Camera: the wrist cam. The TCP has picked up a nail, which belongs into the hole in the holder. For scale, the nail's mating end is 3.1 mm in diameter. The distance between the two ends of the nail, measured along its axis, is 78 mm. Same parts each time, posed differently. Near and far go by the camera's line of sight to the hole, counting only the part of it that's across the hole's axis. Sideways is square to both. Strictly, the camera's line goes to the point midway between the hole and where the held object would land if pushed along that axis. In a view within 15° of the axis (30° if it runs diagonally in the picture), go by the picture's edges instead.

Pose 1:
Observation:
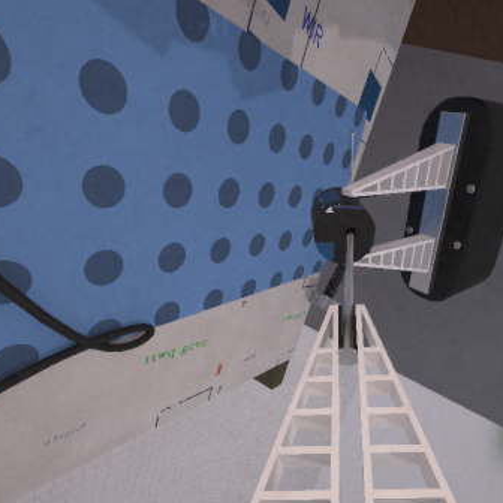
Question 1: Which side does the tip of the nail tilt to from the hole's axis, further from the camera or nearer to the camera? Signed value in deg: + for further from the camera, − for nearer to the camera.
-6.2
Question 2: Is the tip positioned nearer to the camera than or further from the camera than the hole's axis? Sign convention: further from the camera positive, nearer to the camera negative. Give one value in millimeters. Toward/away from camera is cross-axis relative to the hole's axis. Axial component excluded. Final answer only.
0
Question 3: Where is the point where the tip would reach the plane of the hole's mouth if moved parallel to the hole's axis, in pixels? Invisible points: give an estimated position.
(350, 232)

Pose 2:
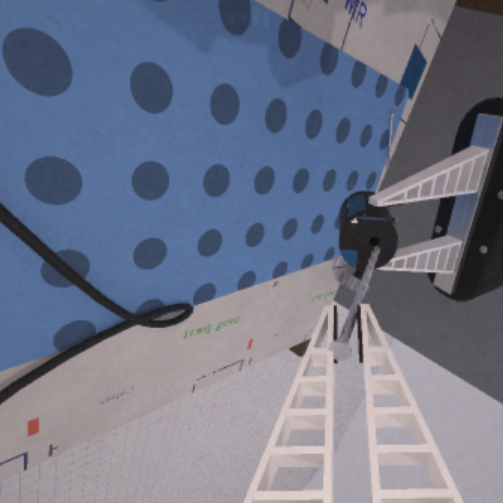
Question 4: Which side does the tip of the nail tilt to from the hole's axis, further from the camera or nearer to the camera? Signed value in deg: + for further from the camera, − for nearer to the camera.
3.8
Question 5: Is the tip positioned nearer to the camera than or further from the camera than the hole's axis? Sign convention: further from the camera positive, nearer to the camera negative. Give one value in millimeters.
0
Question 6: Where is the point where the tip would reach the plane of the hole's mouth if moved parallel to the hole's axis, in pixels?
(376, 241)

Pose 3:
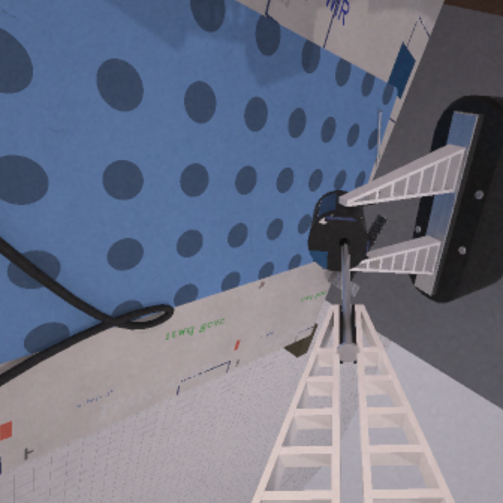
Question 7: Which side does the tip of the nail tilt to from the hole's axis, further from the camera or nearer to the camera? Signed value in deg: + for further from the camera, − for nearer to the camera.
0.0
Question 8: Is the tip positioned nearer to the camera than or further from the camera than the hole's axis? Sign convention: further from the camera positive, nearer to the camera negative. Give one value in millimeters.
0
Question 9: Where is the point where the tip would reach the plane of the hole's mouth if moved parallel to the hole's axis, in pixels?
(345, 243)

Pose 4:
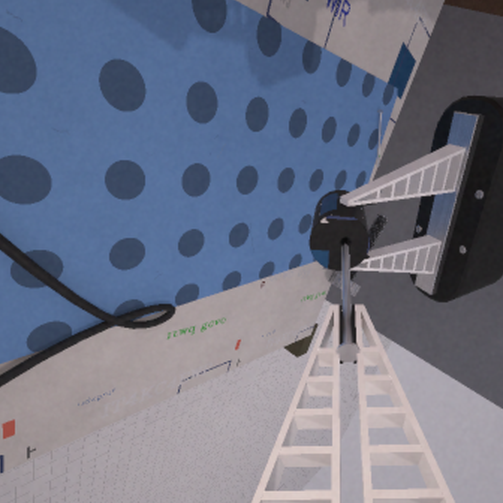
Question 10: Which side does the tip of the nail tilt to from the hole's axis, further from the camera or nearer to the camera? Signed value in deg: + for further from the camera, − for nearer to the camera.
0.0
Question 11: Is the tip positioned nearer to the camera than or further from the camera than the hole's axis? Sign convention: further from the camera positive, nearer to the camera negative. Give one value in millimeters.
0
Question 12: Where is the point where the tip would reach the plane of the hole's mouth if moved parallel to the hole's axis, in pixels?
(345, 242)
